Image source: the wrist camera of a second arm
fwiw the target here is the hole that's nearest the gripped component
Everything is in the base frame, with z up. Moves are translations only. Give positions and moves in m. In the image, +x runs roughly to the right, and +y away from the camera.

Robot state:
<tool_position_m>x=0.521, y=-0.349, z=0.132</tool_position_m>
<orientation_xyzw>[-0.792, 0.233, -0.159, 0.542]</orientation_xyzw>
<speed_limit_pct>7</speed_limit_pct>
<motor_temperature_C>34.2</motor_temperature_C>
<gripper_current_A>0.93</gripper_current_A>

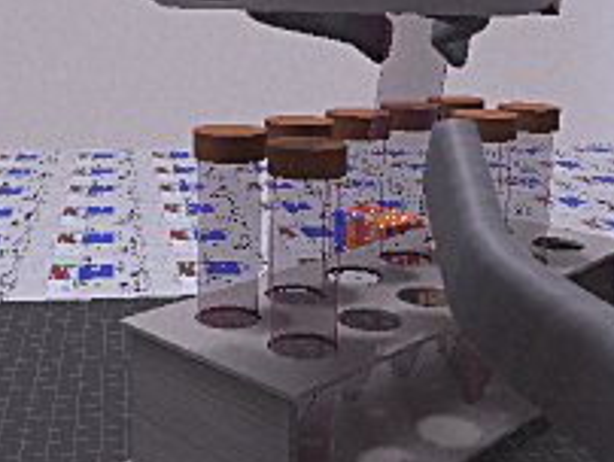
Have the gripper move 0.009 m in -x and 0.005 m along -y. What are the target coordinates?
x=0.512, y=-0.354, z=0.132
